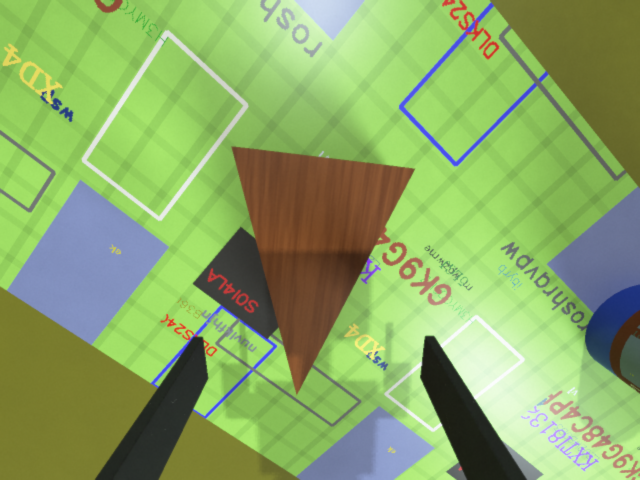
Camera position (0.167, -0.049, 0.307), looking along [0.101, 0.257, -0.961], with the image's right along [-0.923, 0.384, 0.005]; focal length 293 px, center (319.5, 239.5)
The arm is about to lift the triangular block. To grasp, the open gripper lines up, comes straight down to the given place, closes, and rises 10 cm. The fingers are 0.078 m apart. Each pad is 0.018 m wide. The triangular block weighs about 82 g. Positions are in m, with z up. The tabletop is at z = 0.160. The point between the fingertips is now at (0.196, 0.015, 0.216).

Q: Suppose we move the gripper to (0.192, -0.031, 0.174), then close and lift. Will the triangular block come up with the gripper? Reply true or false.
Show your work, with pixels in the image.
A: Open fingertips: (197, 213) and (367, 213)
Their height above the table: 0.014 m
Way in: a finger hits the triangular block at (390, 206).
Answer: false

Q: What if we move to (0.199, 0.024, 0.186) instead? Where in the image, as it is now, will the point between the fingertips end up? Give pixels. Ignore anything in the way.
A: (316, 331)

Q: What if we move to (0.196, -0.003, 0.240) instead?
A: (286, 359)

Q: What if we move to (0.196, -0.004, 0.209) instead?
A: (294, 303)

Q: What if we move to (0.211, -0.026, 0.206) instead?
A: (232, 264)
